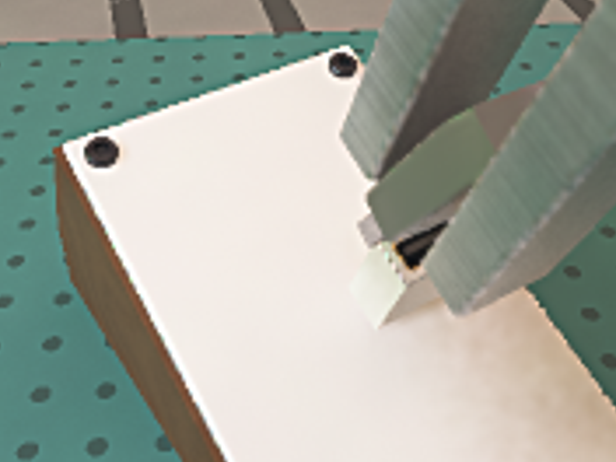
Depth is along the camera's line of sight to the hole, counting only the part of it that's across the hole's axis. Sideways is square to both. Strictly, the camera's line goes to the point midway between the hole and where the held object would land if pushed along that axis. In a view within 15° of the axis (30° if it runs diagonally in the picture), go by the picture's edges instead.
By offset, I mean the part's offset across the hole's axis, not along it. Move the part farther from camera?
Yes
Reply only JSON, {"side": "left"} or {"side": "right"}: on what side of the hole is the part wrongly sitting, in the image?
{"side": "left"}
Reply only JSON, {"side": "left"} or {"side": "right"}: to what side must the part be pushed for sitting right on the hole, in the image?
{"side": "right"}
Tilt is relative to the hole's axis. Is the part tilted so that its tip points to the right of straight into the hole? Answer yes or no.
no
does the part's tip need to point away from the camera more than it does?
no
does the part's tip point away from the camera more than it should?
yes
